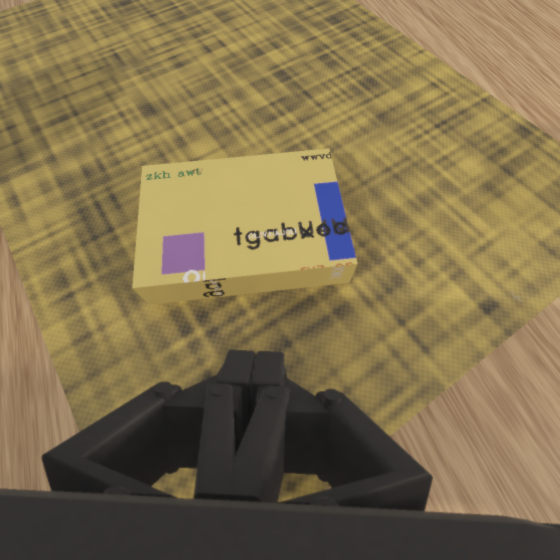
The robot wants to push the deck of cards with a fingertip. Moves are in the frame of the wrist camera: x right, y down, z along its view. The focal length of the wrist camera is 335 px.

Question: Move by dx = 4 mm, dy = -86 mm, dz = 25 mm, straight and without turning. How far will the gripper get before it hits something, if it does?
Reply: About 40 mm

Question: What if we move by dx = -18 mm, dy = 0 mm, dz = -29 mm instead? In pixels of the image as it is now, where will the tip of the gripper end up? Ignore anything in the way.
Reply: [177, 415]

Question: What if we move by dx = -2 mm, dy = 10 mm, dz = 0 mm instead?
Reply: [249, 409]

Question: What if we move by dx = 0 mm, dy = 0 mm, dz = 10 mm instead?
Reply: [257, 373]

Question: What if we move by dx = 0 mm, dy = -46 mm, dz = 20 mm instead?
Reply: [258, 250]
